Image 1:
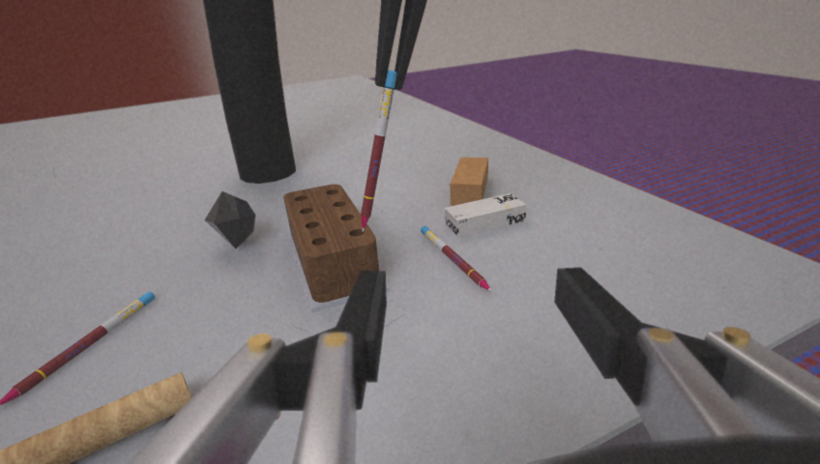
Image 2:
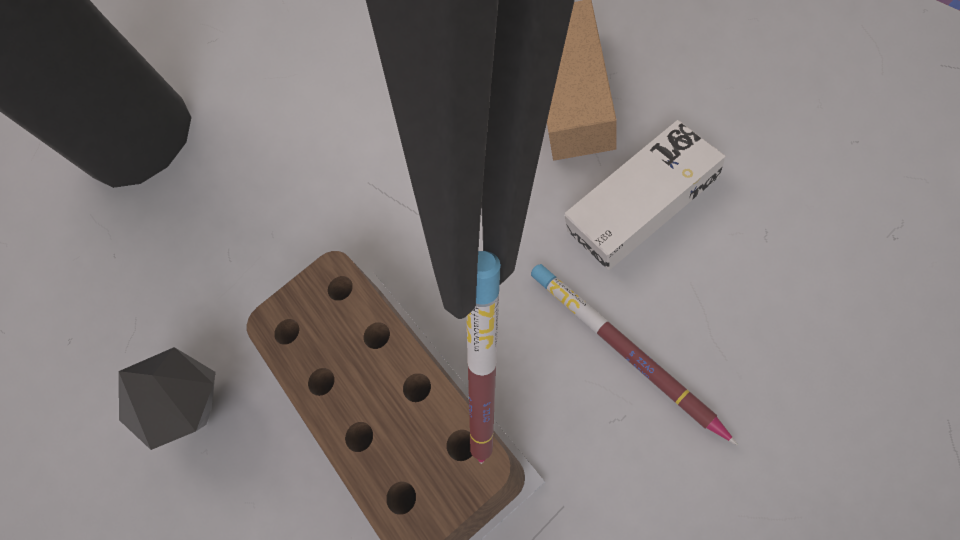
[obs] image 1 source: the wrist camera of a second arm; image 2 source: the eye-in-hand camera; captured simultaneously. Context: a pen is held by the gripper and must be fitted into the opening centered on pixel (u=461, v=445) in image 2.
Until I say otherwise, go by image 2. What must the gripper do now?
Swing the pen's back end 11 degrees left and 14 degrees down in the image, pivoting on its leading end. Shift the pen 0.0083 m left and 0.0068 m up in the image. Then slide it straight in.
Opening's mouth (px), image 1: [356, 232]
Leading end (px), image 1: [362, 231]
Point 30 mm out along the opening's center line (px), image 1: [351, 195]
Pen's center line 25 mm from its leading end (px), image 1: [368, 197]
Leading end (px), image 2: [481, 462]
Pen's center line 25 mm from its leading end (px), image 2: [481, 432]
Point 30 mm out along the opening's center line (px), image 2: [439, 431]
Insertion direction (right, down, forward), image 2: [0.20, 0.40, 0.90]
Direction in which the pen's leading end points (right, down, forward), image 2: [0.00, 0.62, 0.79]
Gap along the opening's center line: 0.0056 m
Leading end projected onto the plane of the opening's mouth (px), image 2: [484, 464]
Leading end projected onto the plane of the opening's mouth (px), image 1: [363, 238]
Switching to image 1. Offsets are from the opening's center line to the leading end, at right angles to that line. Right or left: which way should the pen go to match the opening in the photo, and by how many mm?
Left, 4.4 mm
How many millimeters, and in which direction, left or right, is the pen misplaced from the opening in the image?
4.4 mm, right
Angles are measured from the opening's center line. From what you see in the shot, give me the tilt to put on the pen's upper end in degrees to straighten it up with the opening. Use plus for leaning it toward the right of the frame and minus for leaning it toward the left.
-16°
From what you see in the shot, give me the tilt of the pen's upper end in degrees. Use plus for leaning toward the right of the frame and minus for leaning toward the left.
16°
